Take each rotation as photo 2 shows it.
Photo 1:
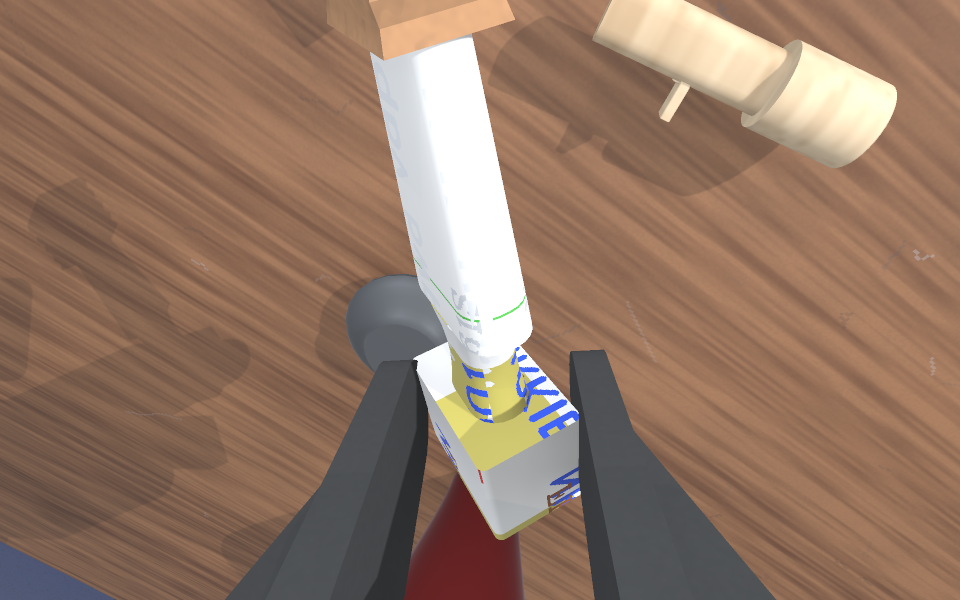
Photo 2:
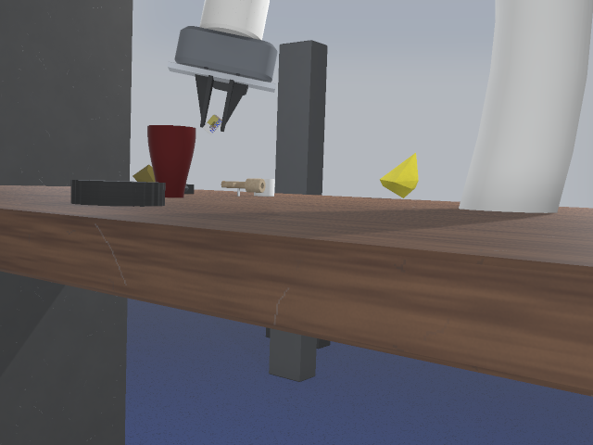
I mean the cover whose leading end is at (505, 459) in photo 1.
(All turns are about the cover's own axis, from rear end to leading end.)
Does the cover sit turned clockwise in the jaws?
yes
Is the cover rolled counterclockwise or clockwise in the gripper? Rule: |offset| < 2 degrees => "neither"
clockwise
